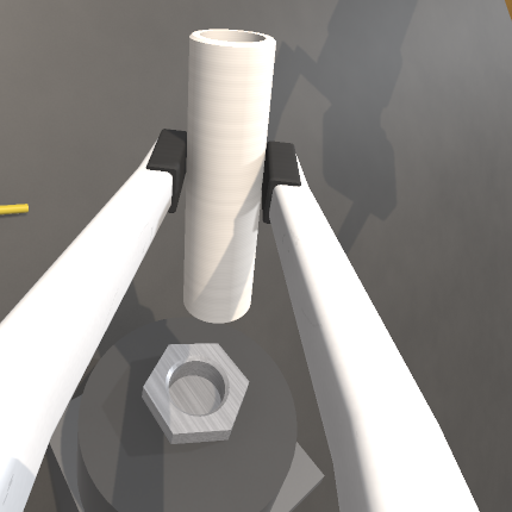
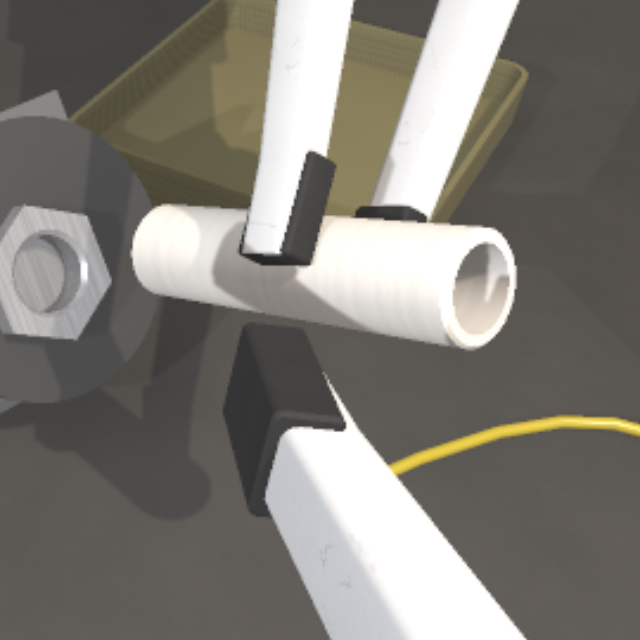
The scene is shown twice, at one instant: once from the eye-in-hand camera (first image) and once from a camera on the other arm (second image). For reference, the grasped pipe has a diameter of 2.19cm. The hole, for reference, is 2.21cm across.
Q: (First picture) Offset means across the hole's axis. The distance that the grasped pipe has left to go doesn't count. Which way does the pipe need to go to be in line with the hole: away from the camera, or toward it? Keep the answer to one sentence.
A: It needs to go away from the camera.

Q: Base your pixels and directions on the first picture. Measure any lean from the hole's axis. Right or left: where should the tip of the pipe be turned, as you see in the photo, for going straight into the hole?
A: left

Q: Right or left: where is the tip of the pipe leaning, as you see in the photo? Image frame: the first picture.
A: right

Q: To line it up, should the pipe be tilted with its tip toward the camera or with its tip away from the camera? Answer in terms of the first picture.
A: Tilt it 5° with its tip away from the camera.

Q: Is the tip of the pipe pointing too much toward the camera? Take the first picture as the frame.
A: Yes
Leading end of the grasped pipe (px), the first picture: (217, 298)
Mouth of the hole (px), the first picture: (197, 384)
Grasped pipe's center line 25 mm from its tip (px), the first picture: (221, 232)
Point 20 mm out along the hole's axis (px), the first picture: (205, 350)
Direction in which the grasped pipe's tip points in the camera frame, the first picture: [-0.07, 0.92, 0.39]
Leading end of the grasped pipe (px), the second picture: (167, 249)
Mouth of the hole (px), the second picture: (50, 273)
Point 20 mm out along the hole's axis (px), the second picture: (88, 270)
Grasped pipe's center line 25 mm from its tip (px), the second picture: (242, 259)
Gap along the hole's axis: 52.0 mm
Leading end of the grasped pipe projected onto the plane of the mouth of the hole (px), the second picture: (56, 259)
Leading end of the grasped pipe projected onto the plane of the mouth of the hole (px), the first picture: (194, 394)

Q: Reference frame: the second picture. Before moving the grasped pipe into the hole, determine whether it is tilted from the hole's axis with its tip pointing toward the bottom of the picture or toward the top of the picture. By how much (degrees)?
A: 8° up
